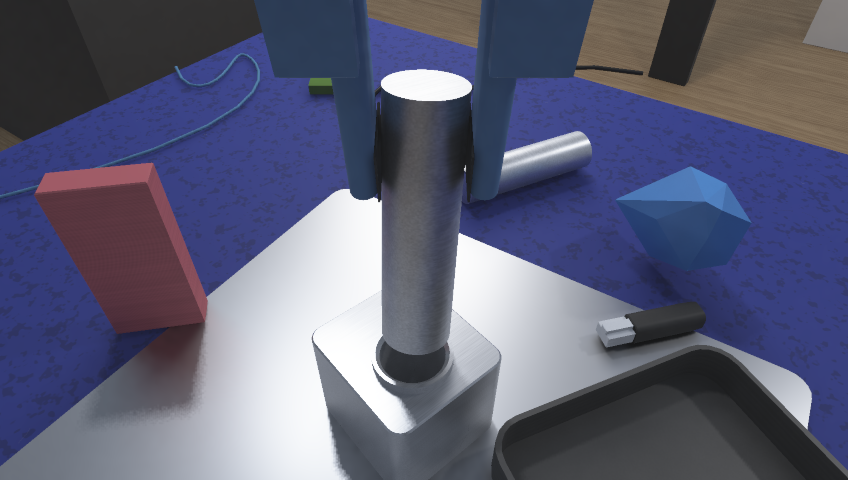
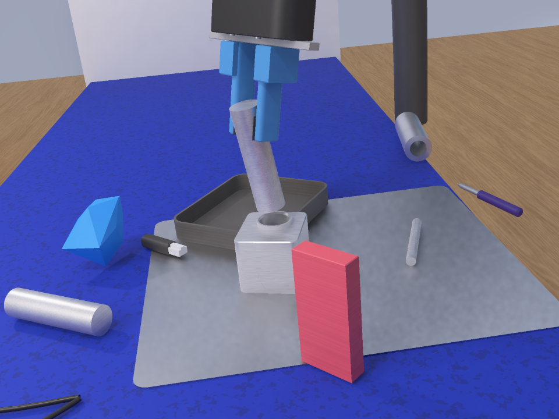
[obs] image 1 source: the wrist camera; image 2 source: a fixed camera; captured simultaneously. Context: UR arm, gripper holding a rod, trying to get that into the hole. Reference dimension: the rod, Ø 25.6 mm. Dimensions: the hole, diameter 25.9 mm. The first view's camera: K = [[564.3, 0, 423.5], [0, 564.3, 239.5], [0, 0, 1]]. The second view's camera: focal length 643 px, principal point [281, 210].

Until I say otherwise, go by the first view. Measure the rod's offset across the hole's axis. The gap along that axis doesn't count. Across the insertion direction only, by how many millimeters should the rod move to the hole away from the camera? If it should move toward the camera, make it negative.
-1.2 mm
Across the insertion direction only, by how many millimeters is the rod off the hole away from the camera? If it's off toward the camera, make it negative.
+1.2 mm
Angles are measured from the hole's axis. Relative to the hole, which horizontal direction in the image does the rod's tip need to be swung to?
Right
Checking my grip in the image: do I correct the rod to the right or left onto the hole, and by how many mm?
Left, 1.5 mm
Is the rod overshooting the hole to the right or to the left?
right
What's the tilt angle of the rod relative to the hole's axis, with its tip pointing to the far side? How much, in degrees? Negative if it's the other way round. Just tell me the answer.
-8.2
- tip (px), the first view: [415, 329]
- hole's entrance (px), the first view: [412, 352]
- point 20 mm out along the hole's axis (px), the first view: [411, 319]
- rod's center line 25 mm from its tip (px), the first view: [418, 277]
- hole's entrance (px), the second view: [274, 218]
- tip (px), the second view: [271, 205]
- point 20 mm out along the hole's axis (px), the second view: [272, 197]
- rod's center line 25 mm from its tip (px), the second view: [264, 180]
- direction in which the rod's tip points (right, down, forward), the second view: [0.22, 0.86, 0.45]
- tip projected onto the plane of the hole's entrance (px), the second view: [272, 218]
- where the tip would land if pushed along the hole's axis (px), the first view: [416, 349]
